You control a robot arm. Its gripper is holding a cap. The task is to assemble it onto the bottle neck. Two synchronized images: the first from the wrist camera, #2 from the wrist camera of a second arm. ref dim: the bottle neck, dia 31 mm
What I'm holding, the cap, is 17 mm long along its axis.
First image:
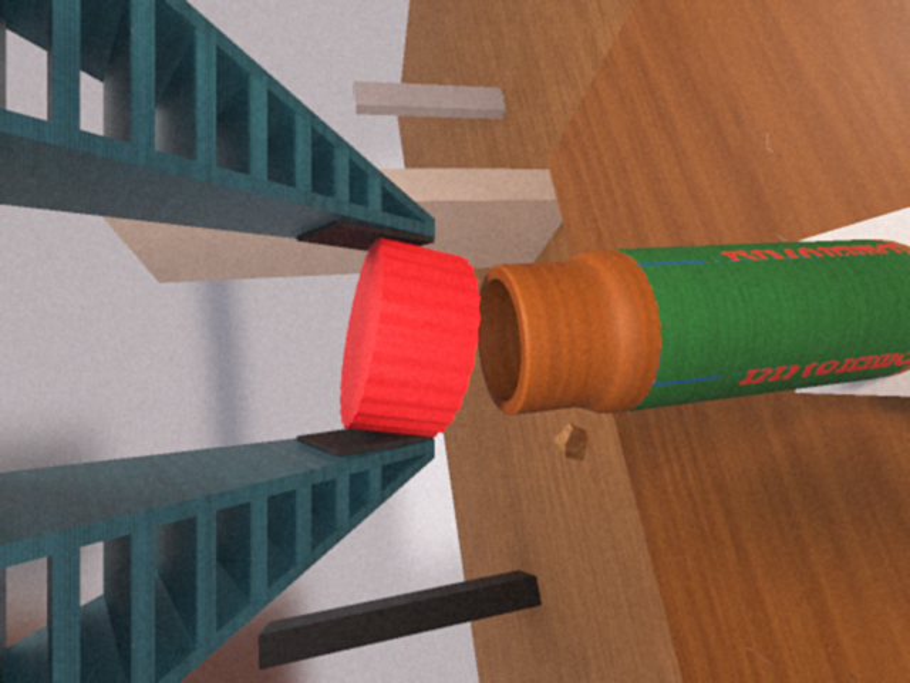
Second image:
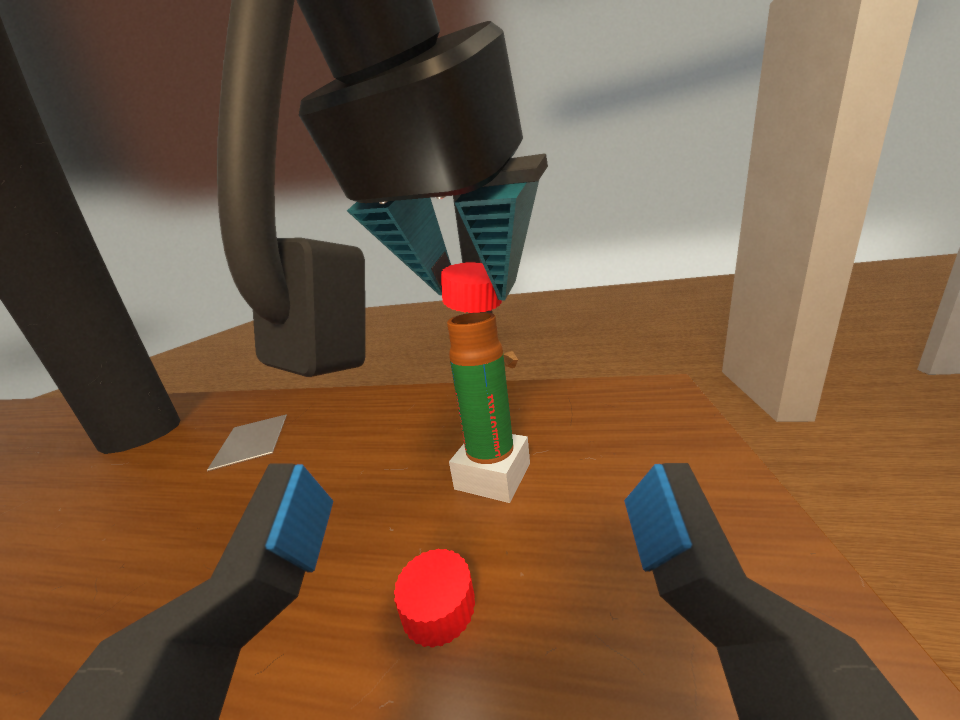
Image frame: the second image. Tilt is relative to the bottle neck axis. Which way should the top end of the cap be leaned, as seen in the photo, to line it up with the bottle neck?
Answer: Left

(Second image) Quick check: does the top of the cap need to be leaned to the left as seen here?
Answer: Yes.

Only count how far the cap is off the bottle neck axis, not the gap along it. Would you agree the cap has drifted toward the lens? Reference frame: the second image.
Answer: No

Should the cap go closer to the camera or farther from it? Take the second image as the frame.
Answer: Closer

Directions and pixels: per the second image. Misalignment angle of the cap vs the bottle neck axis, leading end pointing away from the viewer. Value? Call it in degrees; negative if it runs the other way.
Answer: 13

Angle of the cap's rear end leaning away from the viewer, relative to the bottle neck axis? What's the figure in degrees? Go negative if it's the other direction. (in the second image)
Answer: -13

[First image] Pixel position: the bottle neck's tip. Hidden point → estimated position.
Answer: (497, 340)

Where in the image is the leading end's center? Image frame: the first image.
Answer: (441, 345)

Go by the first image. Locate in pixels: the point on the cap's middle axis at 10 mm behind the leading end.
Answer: (395, 337)

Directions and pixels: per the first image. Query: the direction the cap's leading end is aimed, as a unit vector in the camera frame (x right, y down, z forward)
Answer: [0.93, 0.16, 0.34]

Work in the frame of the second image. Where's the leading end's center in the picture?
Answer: (472, 299)

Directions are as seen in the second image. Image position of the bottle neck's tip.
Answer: (471, 318)

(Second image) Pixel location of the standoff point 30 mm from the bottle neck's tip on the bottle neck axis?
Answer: (464, 269)

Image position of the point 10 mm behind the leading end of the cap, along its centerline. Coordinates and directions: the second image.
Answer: (472, 284)

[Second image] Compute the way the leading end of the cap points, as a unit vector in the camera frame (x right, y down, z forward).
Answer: [-0.02, 0.83, 0.56]

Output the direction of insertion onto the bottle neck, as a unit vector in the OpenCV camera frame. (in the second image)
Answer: [0.13, 0.93, 0.36]

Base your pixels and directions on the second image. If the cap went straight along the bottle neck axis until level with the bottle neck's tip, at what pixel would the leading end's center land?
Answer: (474, 316)

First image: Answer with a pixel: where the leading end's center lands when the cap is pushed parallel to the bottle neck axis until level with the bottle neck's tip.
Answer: (491, 341)

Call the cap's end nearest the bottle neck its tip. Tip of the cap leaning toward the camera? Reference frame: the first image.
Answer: No

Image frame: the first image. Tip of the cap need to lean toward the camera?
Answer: Yes

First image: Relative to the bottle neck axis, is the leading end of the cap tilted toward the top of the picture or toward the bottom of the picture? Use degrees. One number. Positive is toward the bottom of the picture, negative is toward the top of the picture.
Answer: 14

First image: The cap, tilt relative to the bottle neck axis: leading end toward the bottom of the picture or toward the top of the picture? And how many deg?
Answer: 14° down
